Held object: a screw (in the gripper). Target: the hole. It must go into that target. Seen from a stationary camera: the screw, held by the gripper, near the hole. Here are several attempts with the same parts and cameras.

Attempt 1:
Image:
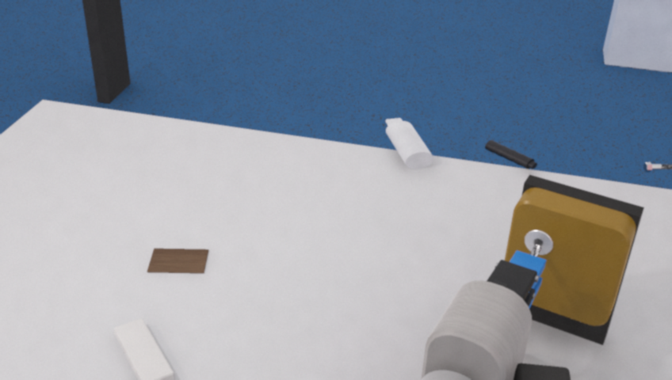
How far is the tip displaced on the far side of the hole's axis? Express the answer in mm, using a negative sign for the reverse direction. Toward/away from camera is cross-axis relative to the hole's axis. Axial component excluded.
3.8
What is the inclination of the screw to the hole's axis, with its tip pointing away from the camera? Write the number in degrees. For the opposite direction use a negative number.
0.3
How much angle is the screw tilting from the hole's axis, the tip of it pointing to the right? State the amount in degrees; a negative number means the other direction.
-0.2
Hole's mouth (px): [538, 243]
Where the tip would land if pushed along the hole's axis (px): [537, 247]
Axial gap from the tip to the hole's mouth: 0.7 mm

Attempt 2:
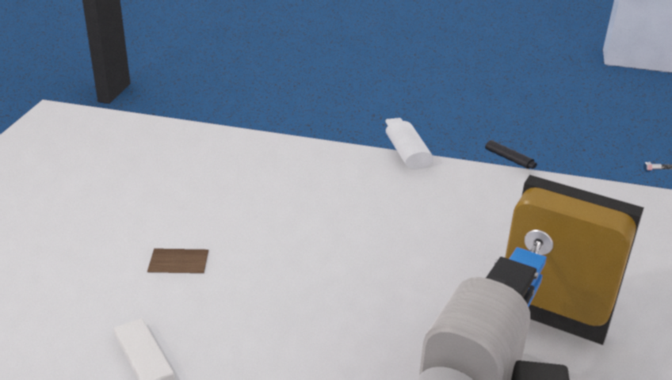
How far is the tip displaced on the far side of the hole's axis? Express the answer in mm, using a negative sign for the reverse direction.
0.3
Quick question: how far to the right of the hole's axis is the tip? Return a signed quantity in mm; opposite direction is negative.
0.3
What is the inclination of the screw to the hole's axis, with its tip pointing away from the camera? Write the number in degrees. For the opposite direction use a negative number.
-0.1
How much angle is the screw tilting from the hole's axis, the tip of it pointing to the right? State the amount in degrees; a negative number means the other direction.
0.0
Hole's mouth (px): [538, 243]
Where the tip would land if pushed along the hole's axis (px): [538, 243]
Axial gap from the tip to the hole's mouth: 1.6 mm

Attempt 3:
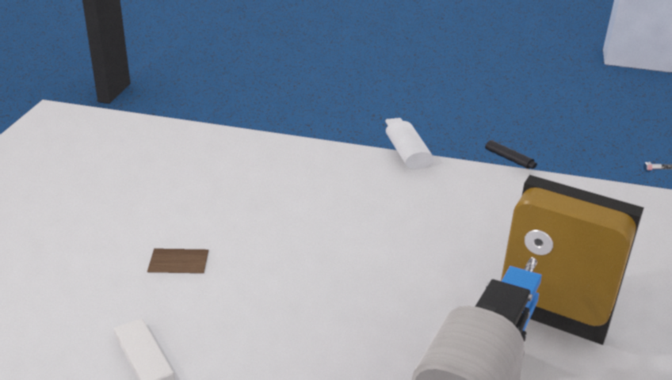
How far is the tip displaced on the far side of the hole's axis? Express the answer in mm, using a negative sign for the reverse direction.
-5.8
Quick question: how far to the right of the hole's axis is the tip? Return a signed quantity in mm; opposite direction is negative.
2.9
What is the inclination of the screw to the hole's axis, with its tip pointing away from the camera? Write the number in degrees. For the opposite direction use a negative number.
-1.4
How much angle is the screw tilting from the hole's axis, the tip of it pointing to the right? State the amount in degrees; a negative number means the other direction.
-1.4
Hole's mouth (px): [538, 243]
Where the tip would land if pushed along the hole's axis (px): [544, 239]
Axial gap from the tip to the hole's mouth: 29.5 mm

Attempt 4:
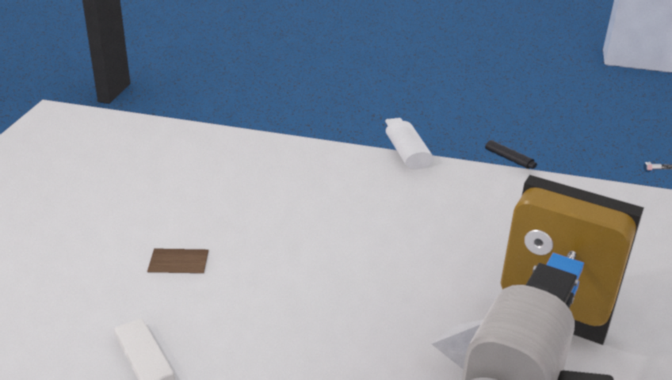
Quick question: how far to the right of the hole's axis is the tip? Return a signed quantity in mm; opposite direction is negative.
25.3
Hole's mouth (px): [538, 243]
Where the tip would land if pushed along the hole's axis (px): [572, 253]
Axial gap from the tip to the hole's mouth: 1.4 mm

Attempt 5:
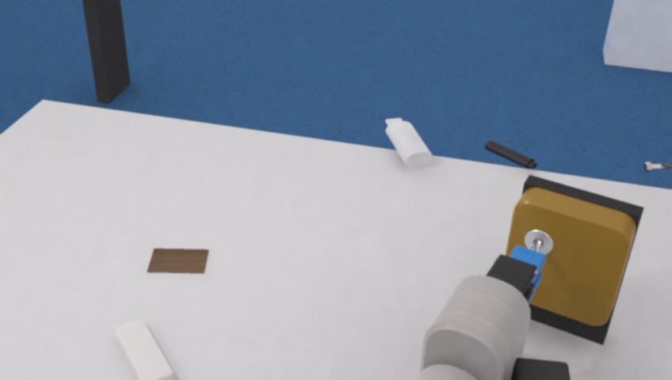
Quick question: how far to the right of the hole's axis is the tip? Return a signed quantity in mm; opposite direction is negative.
0.4
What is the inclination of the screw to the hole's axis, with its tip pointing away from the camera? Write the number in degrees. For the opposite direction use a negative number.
0.2
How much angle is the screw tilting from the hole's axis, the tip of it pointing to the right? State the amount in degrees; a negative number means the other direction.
2.0
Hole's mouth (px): [538, 243]
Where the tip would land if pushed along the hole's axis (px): [538, 243]
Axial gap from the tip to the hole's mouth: 0.2 mm

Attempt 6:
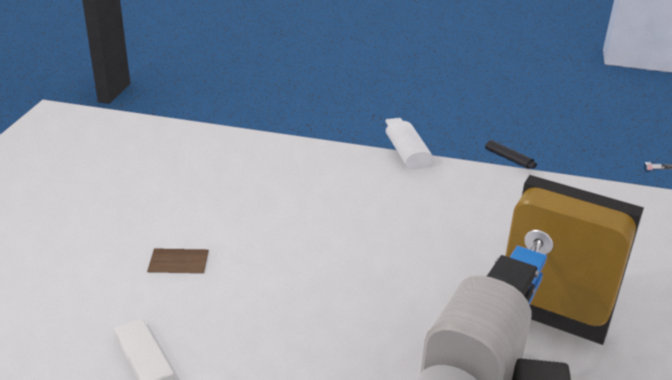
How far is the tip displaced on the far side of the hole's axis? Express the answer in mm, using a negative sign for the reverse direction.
0.0
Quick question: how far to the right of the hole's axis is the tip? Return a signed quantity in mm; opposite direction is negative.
0.0
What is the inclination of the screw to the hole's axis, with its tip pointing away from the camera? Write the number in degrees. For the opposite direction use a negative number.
0.0
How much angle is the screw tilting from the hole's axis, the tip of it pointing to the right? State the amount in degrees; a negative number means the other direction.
0.0
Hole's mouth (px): [538, 243]
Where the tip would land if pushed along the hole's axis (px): [538, 243]
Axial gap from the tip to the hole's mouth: 0.2 mm

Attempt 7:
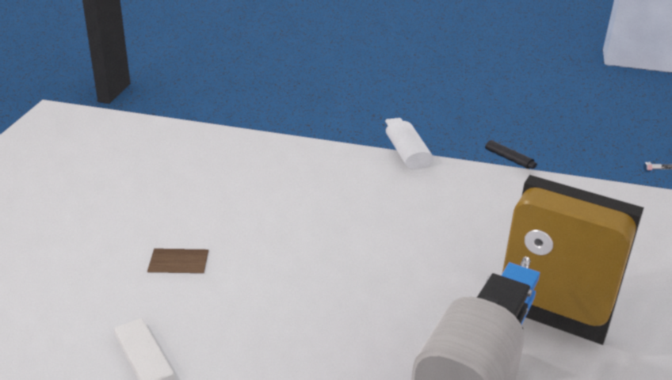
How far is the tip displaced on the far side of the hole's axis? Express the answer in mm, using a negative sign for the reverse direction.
-0.2
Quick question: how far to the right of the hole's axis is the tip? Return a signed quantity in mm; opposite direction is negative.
-1.4
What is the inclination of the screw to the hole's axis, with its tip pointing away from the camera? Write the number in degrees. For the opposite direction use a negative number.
5.3
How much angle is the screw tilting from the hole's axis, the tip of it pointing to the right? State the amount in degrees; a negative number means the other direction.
-5.6
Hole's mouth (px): [538, 243]
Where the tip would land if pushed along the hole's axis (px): [536, 241]
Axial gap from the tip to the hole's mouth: 25.5 mm
